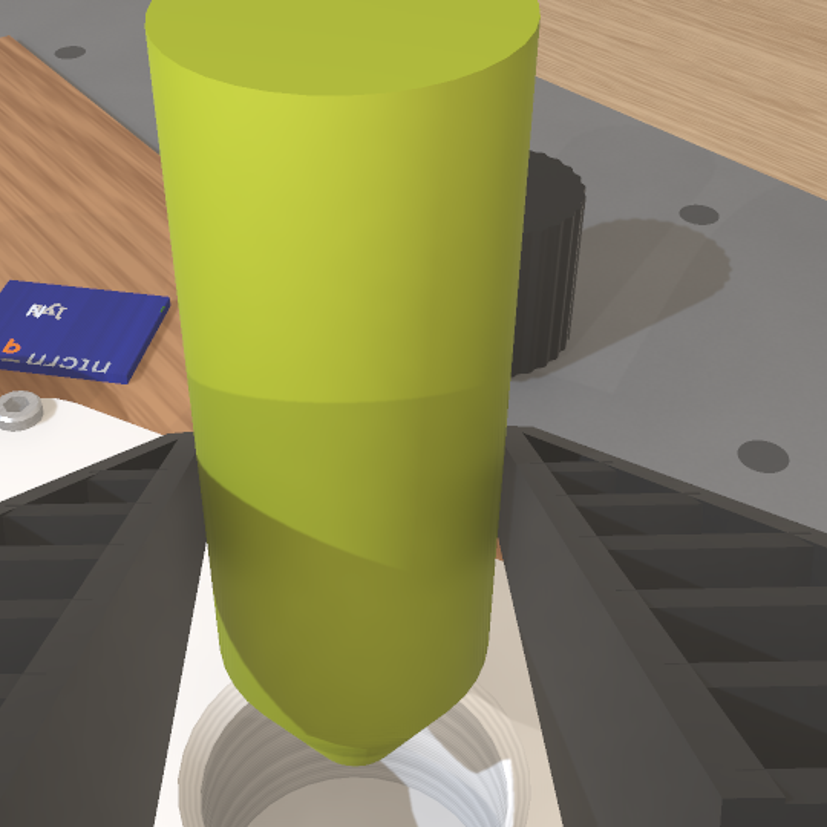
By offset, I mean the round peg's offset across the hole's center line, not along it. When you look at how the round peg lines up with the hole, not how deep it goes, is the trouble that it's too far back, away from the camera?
Yes
